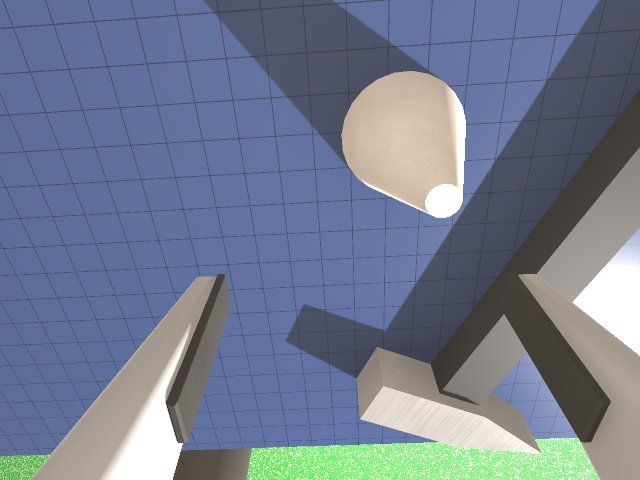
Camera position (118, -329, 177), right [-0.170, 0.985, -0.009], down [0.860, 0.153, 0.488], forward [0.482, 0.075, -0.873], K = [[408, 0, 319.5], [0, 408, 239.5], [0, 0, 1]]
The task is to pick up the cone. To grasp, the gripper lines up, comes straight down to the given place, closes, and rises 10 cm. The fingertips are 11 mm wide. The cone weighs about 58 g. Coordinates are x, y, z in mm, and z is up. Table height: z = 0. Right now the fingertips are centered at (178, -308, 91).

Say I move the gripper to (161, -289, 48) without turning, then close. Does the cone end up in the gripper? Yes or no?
Yes

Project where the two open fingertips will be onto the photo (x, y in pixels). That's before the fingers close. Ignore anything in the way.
(312, 181) and (523, 179)

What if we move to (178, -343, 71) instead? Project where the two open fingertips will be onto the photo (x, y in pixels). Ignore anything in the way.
(121, 232) and (360, 230)

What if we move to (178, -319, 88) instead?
(187, 276) and (456, 274)

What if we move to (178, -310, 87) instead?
(221, 278) and (486, 276)

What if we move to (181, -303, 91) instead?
(244, 302) and (513, 301)

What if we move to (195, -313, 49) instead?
(234, 255) and (426, 254)

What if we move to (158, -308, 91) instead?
(233, 224) and (535, 221)
